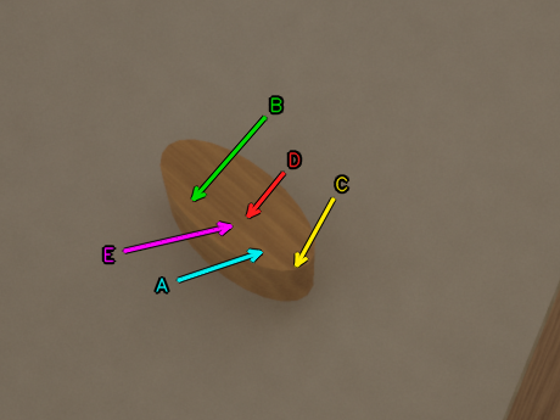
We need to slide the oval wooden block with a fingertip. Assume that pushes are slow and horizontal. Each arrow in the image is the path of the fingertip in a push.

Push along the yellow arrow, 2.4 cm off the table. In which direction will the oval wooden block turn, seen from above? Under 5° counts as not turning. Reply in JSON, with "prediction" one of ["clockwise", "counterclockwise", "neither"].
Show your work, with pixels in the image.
The push goes from [333, 199] to [296, 265].
In the image, it goes mostly down.
The center of mass is at [237, 219]. Projected to the push's height, it's at [236, 212].
The push's line passes right of the center of mass.
Pushing down, right of the center of mass, turns it clockwise.
Answer: {"prediction": "clockwise"}
